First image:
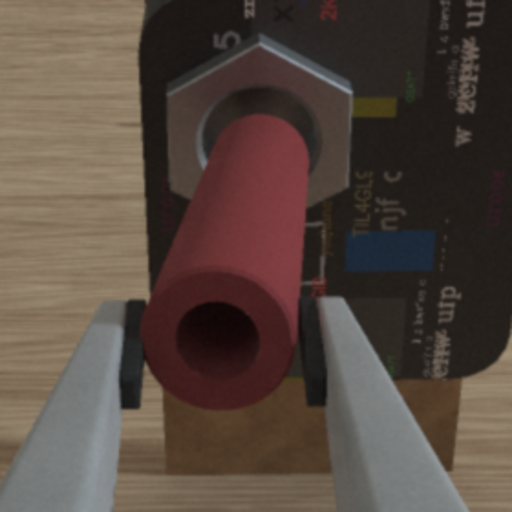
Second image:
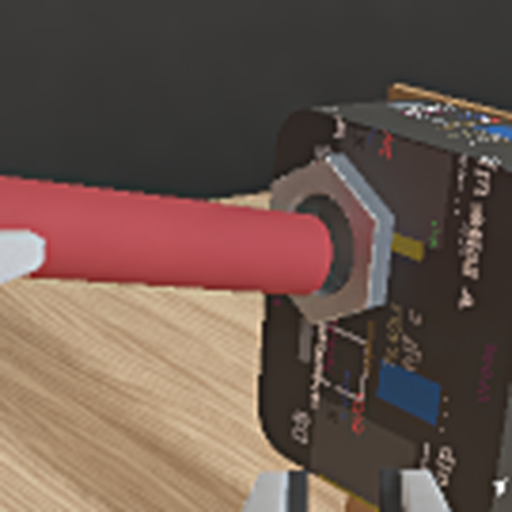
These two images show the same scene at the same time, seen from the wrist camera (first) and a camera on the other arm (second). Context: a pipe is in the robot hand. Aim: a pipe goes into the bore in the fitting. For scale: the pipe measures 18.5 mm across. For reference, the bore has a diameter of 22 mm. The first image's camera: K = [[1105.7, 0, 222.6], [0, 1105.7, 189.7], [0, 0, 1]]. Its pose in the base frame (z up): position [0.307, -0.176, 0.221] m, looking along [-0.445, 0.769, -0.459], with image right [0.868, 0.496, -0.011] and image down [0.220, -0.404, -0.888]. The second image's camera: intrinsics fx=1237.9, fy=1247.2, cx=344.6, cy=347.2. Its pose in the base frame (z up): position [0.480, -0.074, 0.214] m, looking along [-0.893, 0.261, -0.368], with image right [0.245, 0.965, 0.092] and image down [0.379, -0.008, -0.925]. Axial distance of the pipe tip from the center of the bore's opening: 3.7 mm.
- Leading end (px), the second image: (304, 255)
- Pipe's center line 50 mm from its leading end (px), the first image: (239, 246)
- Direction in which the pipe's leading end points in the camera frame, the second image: [0.74, 0.02, 0.67]
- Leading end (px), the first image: (260, 161)
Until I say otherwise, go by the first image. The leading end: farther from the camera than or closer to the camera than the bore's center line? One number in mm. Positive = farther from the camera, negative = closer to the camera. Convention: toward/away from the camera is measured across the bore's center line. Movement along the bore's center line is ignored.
2.2
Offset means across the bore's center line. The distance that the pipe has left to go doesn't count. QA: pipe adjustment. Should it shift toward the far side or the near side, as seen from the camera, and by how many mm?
Near side, 2.2 mm
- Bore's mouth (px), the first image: (259, 142)
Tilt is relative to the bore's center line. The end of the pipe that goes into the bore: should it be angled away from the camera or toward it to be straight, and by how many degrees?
Toward the camera, 12°
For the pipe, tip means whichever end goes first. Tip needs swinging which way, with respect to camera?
Toward the camera.
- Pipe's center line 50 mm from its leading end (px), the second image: (114, 237)
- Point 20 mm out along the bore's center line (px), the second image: (250, 256)
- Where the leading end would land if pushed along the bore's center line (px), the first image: (259, 153)
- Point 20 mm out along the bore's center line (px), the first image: (263, 190)
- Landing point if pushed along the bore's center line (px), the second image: (316, 252)
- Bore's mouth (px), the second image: (317, 243)
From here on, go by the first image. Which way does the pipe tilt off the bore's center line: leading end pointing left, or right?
Right
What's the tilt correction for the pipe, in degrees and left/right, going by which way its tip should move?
5° left
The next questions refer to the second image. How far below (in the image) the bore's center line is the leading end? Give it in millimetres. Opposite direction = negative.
2.1
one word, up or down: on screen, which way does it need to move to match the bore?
up
